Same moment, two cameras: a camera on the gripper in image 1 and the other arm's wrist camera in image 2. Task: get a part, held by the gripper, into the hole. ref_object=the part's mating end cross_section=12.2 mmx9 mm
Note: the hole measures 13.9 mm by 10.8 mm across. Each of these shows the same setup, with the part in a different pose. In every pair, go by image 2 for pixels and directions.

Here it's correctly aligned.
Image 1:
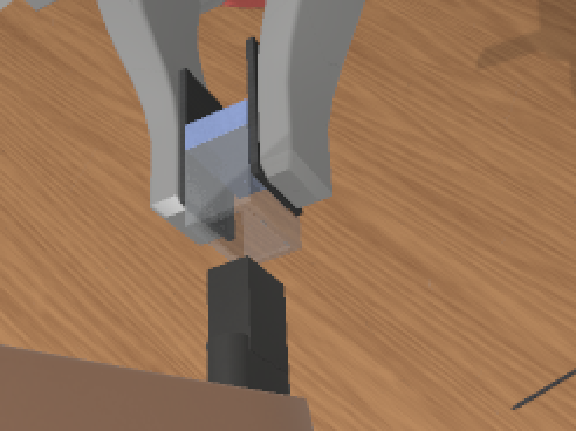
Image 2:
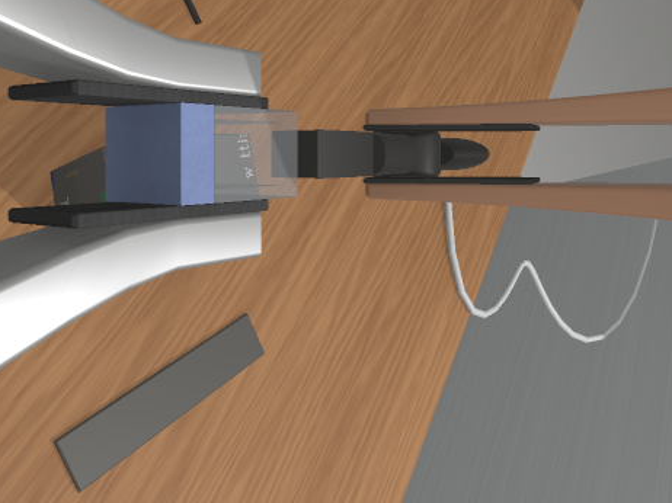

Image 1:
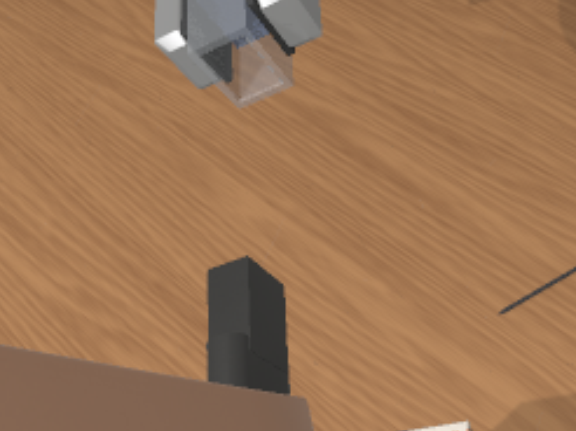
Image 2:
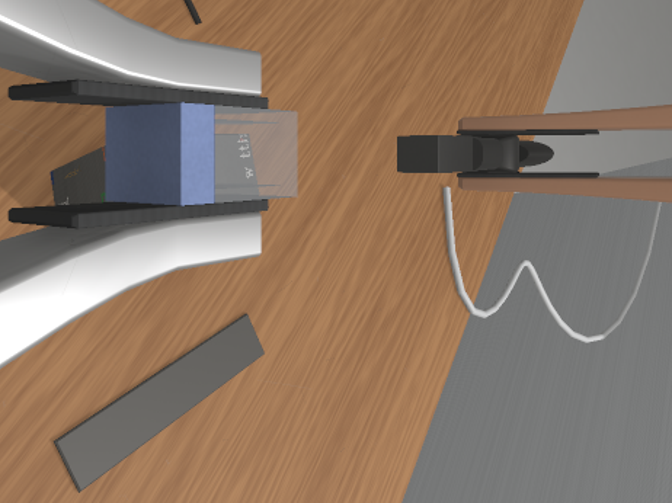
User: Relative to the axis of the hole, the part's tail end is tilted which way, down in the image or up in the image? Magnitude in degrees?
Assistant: Up, 0.2°
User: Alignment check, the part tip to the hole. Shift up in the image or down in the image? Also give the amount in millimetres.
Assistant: 0 mm
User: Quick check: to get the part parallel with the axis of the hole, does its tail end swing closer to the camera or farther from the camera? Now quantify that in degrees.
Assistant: 0.0°
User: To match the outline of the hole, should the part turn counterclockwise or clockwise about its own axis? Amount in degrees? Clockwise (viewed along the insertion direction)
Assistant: 0.0°
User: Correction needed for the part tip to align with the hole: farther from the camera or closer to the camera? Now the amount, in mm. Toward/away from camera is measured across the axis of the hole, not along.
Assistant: 0 mm
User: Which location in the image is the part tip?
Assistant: [417, 154]
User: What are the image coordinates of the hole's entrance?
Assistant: [259, 154]
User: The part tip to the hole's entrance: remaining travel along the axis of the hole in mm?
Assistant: 51 mm

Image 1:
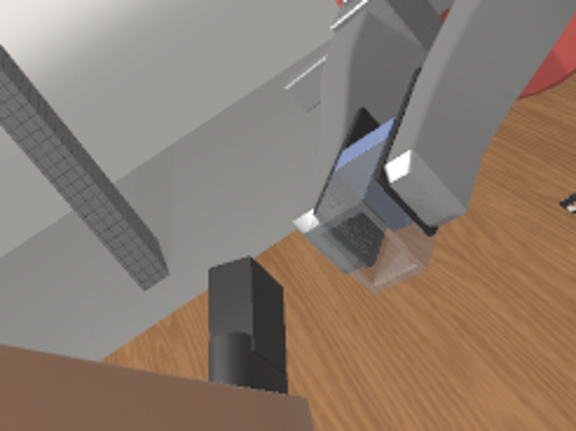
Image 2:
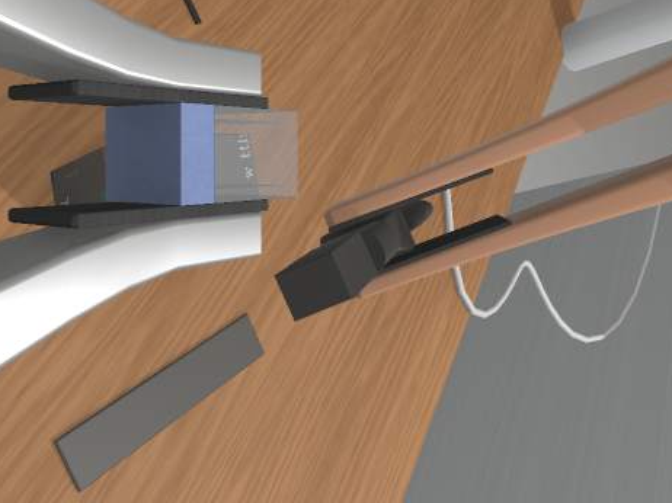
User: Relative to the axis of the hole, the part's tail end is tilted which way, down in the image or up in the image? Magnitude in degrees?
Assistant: Up, 8.4°
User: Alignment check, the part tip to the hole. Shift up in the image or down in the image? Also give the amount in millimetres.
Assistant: Up, 24 mm
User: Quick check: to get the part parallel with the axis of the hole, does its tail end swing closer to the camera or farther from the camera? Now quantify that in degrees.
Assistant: Closer, 20.5°
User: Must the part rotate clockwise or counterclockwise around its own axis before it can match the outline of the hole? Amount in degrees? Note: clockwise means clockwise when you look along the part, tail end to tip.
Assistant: Counterclockwise, 22.3°
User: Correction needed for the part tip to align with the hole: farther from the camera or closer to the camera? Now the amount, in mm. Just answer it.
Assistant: Farther, 6 mm
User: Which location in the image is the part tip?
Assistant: [312, 287]
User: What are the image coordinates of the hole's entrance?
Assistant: [259, 154]
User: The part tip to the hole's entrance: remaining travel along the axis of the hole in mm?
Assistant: 4 mm

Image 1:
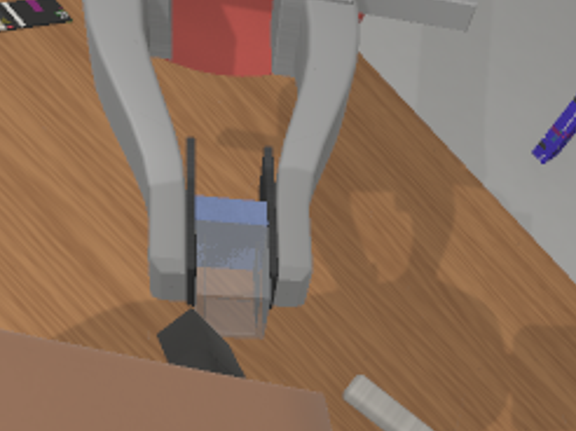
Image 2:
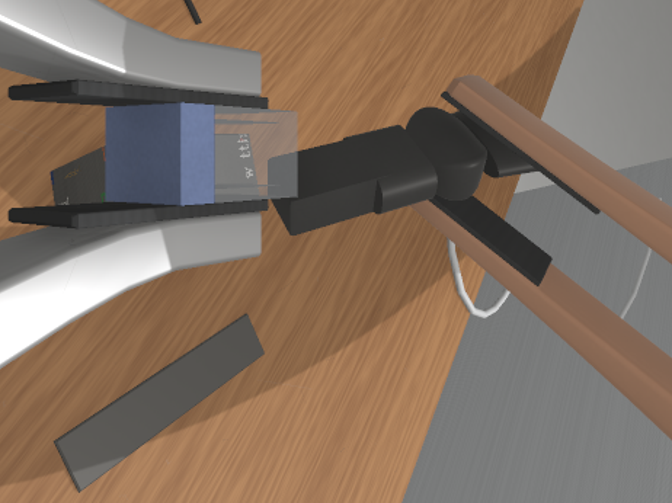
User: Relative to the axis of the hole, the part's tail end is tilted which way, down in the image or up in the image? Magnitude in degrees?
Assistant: Up, 12.0°
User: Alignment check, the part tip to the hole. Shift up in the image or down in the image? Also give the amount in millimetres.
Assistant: Up, 8 mm
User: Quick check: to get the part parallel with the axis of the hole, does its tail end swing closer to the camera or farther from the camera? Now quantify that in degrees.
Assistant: Farther, 30.5°
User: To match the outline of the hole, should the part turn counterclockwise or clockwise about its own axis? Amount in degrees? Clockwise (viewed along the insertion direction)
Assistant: Clockwise, 35.8°
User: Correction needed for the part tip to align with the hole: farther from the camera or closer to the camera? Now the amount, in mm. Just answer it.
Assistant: Closer, 1 mm
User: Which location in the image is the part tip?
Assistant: [278, 197]
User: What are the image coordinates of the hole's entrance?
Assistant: [259, 154]
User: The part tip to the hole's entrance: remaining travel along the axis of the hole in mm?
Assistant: 5 mm
